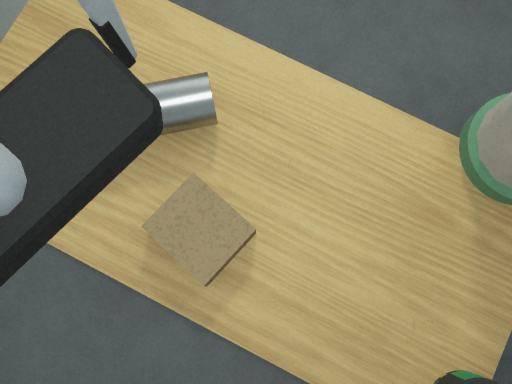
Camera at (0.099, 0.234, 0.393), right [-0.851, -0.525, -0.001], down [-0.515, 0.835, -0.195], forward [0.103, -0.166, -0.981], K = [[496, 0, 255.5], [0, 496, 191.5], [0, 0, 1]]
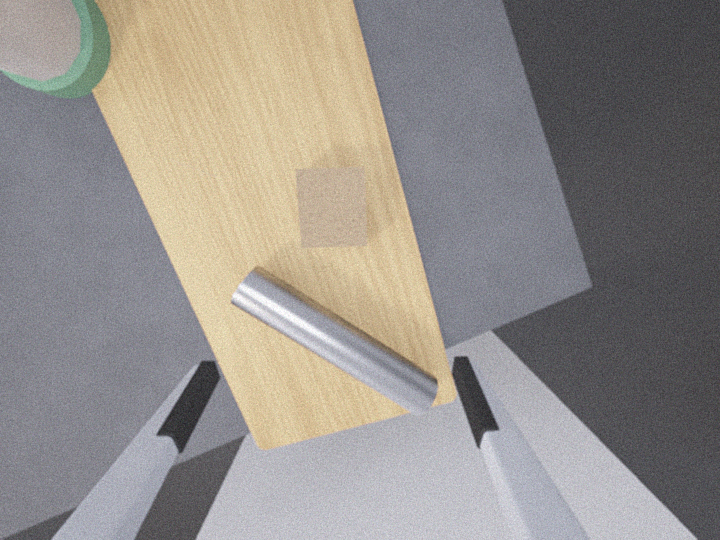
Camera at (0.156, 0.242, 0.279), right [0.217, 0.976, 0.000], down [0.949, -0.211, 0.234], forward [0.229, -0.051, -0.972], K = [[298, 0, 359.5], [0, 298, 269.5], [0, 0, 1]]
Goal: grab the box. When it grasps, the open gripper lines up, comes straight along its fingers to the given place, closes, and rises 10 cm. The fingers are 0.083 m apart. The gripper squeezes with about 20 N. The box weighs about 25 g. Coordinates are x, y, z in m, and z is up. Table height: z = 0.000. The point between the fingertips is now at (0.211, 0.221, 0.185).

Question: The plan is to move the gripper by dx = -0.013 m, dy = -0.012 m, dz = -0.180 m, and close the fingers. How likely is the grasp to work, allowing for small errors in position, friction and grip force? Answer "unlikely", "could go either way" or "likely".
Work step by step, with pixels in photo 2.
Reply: Open fingertips: (290, 252) and (379, 250)
Their height above the table: 0.005 m
Way in: clear.
Between the pads: nothing. They close 0.005 m to the side of it.
Answer: unlikely
